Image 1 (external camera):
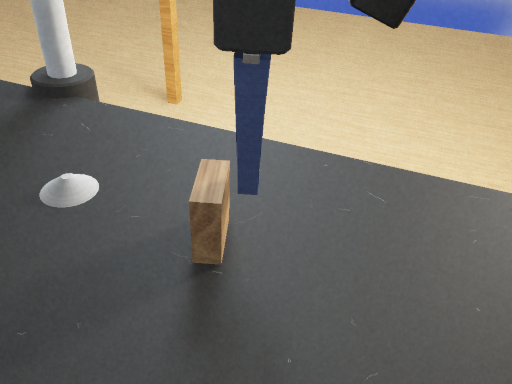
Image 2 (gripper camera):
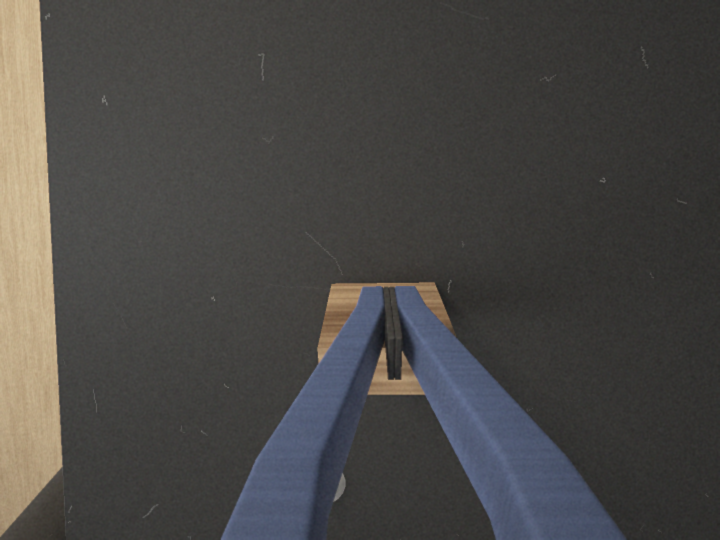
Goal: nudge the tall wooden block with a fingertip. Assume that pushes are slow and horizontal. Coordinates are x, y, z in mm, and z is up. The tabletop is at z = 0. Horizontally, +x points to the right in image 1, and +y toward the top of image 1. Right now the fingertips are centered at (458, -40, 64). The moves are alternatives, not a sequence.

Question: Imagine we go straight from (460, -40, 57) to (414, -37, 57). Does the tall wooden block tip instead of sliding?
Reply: Yes

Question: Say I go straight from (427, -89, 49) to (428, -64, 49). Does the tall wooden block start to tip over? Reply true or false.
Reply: false

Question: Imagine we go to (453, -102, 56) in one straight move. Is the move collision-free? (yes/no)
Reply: yes

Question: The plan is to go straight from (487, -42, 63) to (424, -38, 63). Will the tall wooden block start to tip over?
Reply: Yes.

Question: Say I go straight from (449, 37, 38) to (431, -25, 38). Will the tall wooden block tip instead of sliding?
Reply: No.

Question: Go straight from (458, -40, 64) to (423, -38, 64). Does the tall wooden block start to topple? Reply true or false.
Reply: true
